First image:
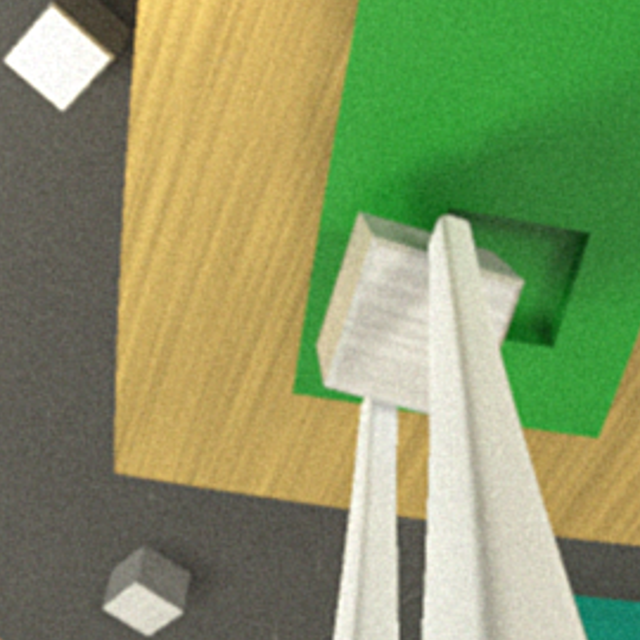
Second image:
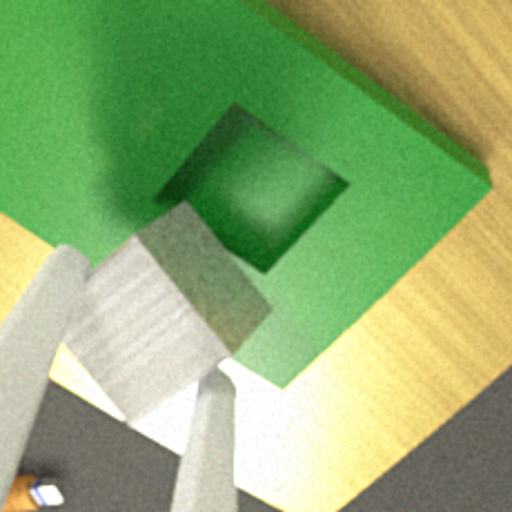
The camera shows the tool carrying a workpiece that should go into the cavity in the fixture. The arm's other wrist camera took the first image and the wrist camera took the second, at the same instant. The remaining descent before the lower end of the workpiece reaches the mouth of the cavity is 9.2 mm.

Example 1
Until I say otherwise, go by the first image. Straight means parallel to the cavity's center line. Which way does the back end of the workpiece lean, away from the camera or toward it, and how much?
Toward the camera, 19 degrees.

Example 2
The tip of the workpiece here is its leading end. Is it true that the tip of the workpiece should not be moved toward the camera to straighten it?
No

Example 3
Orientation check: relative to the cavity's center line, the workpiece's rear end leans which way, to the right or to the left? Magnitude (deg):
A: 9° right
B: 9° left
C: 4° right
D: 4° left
A

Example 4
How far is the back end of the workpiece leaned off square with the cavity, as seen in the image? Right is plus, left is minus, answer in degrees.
9°

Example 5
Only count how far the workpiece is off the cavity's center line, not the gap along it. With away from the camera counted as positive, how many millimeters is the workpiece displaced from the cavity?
-4.1 mm

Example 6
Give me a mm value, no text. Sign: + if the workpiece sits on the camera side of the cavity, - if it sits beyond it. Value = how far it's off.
4.1

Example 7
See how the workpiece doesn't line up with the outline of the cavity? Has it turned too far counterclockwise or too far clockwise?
clockwise

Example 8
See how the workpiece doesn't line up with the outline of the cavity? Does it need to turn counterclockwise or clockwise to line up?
counterclockwise

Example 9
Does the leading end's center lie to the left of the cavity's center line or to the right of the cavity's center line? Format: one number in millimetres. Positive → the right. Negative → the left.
-15.1

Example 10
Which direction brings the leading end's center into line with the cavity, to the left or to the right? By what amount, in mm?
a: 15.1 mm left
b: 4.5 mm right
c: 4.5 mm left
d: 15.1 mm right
d

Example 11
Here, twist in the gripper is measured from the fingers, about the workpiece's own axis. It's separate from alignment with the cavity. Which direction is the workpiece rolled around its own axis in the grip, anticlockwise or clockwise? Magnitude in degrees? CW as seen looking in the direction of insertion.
Clockwise, 1°

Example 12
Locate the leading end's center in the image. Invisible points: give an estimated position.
[404, 297]

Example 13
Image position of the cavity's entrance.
[503, 280]

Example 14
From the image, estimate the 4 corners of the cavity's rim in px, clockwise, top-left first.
[448, 207], [590, 232], [553, 348], [420, 327]

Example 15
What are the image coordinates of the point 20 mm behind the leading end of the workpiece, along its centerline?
[425, 335]

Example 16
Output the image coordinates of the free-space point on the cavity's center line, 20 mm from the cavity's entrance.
[513, 357]

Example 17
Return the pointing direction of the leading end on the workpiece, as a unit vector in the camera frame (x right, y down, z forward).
[-0.14, -0.28, 0.95]

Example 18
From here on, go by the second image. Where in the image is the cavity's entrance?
[249, 192]

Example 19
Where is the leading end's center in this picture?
[184, 290]

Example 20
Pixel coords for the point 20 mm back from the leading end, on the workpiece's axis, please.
[129, 337]

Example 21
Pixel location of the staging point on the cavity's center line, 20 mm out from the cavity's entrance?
[236, 266]

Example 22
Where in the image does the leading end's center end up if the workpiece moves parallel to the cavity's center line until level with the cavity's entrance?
[192, 256]

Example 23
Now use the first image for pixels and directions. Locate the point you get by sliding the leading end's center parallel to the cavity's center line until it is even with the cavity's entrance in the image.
[404, 264]

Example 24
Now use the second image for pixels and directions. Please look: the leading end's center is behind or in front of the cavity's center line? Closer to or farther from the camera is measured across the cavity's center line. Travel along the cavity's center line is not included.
Behind

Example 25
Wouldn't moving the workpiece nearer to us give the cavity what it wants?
Yes
